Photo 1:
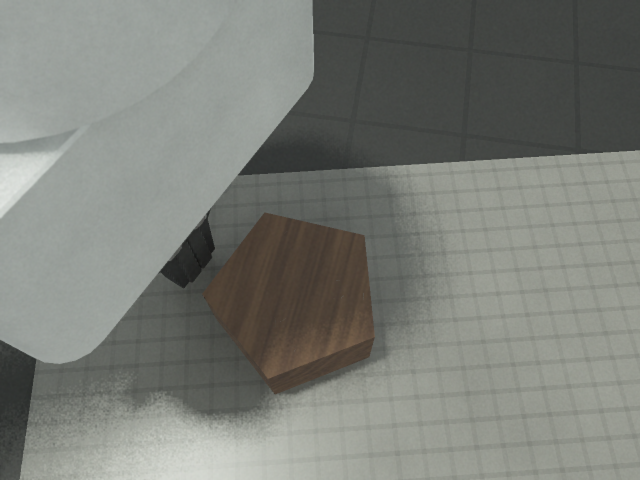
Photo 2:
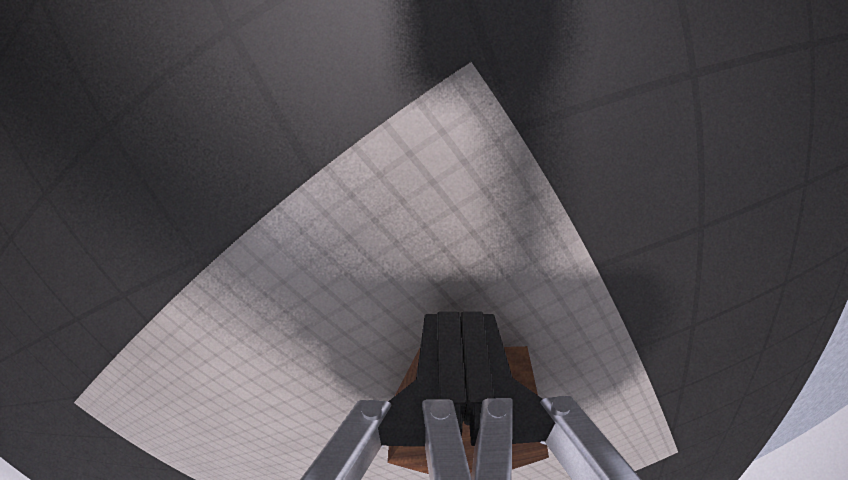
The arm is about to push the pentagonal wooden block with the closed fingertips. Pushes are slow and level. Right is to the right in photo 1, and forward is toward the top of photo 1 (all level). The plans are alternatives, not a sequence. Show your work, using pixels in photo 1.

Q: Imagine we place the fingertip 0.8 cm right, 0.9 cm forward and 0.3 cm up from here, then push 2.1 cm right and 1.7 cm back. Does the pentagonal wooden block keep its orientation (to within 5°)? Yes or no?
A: Center of mass: (296, 301)
Path: (212, 235) to (265, 278)
The line of the push goes through the center of mass.
That leaves almost no lever to turn it.
Answer: Yes

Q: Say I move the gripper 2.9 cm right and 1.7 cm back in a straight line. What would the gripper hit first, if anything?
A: Path of the gripper's tip: (190, 262) to (263, 303)
Height above the table: 0.7 cm to 0.7 cm
After 1.3 cm, a finger hits the pentagonal wooden block at (240, 274).
Answer: The pentagonal wooden block
